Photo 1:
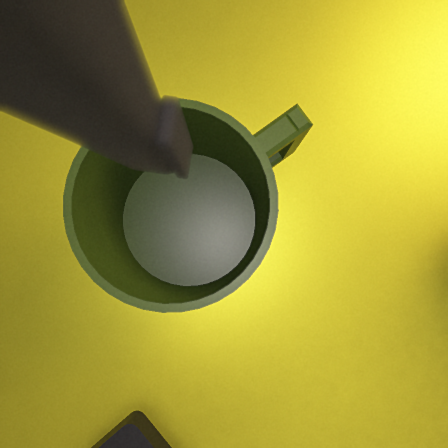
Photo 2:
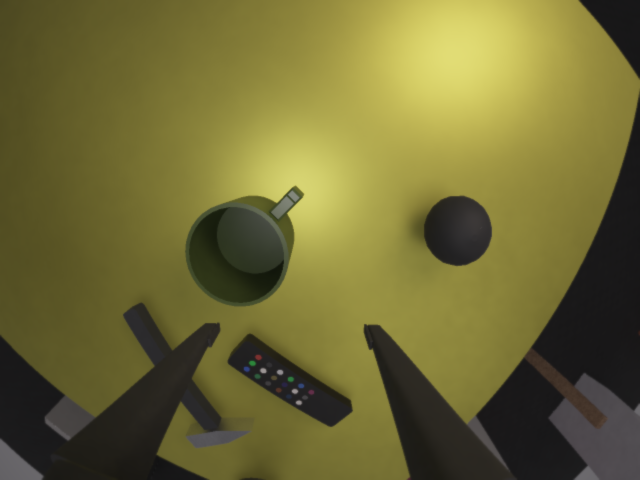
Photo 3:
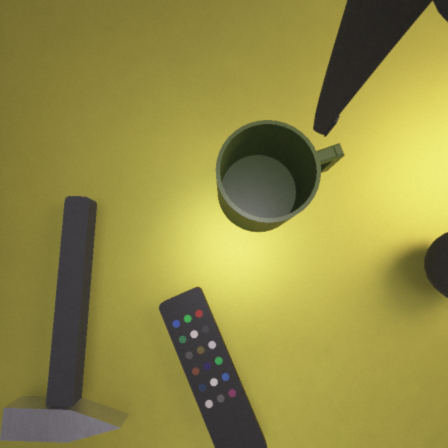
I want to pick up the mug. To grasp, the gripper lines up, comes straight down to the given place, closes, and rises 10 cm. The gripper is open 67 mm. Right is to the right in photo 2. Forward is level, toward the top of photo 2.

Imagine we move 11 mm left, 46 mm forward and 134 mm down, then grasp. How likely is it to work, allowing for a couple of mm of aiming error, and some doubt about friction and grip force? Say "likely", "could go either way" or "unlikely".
unlikely
